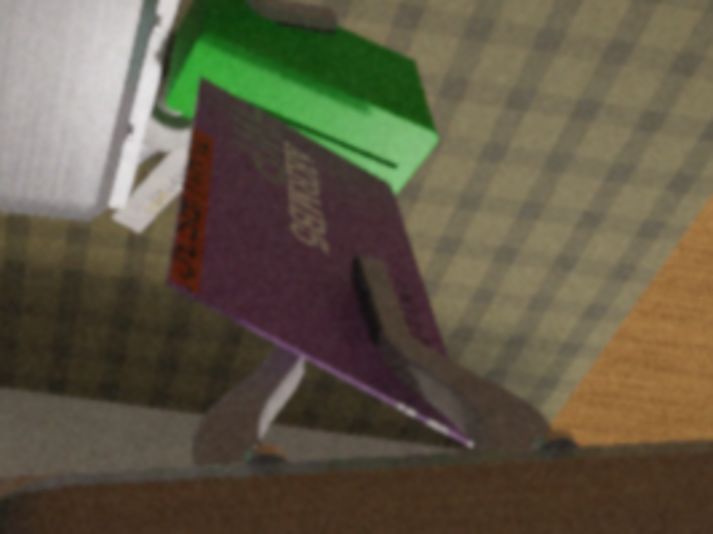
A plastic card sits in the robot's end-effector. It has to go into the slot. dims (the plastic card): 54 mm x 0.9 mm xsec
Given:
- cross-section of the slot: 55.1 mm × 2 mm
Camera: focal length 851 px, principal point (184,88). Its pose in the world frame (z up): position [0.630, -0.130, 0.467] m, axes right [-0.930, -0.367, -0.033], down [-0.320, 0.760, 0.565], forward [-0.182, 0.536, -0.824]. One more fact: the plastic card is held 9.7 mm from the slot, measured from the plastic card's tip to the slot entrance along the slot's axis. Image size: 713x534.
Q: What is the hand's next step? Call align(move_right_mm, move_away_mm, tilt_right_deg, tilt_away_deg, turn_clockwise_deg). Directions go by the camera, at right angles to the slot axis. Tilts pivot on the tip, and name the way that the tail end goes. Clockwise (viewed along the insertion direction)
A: align(1.9, 6.0, -1, 12, -5)
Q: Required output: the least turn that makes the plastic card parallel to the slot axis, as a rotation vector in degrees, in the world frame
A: [-11, -4, 0]
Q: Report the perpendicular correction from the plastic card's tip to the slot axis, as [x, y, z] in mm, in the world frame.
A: [-4.5, 4.3, 0.3]
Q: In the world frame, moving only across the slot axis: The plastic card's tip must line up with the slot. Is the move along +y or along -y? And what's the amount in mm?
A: +y, 4 mm
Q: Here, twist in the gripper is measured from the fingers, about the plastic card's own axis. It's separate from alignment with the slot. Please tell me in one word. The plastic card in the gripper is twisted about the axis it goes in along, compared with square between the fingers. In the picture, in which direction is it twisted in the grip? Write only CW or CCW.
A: CW
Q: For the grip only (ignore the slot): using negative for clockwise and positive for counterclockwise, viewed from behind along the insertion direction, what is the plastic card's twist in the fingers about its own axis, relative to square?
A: -31°
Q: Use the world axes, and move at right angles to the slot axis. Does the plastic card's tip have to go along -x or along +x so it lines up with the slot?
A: -x
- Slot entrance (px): (303,127)
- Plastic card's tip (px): (296,131)
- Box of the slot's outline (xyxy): [205, 84, 398, 169]
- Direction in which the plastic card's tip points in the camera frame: [0.07, -0.36, 0.93]
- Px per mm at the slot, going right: 4.0
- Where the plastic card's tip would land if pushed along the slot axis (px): (295,108)
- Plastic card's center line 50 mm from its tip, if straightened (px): (305,282)
